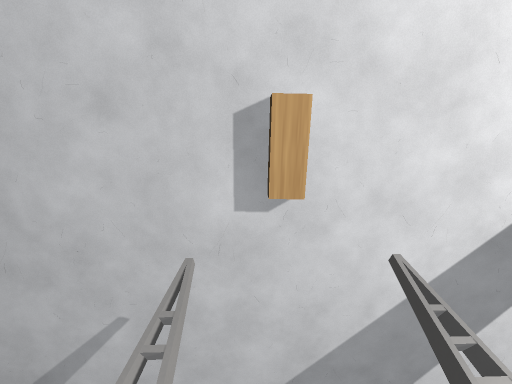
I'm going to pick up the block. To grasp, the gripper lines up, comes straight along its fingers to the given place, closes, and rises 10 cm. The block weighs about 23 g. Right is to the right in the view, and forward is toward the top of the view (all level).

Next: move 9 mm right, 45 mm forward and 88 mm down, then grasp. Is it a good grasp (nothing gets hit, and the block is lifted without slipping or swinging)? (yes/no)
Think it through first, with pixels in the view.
Open fingertips: (227, 149) and (345, 148)
Their height above the table: 6 mm
Way in: clear.
The fingers overlap it by 13 mm from their tips.
Width at the pads: 29 mm
Once gripped, the pads press on it head-on.
Weight: about 23 g
Center of mass: (287, 148)
The pads can hold that.
Answer: yes

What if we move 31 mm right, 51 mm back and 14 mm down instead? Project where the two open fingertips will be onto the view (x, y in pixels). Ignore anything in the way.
(257, 321) and (413, 318)

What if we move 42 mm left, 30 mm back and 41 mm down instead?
(149, 265) and (287, 263)

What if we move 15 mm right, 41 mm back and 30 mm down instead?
(233, 290) and (376, 287)

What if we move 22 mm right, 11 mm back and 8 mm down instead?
(240, 270) and (417, 266)
